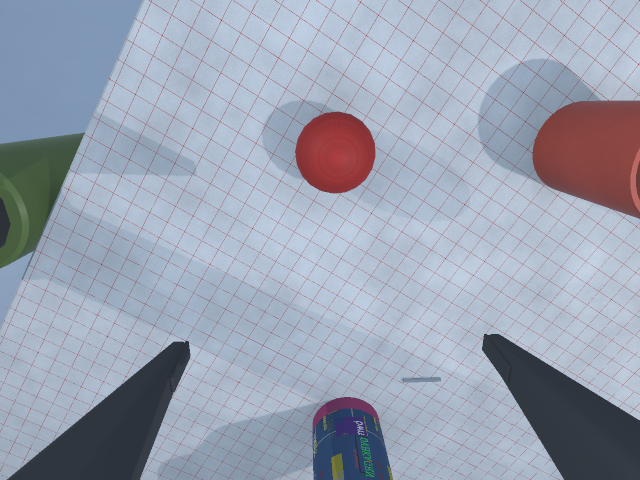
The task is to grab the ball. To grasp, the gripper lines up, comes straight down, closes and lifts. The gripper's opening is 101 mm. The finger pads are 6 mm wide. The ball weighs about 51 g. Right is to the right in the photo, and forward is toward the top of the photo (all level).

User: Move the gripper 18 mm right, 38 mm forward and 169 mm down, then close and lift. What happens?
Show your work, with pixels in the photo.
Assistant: Open fingertips: (274, 165) and (417, 164)
Their height above the table: 22 mm
Way in: clear.
The fingers overlap it by 32 mm from their tips.
Width at the pads: 52 mm
Once gripped, the pads press on it about 10° from head-on.
Weight: about 51 g
Center of mass: (335, 153), 9 mm horizontally from the middle of where it's gripped
The pads can hold that.
Answer: It's held firmly, and lifts cleanly.
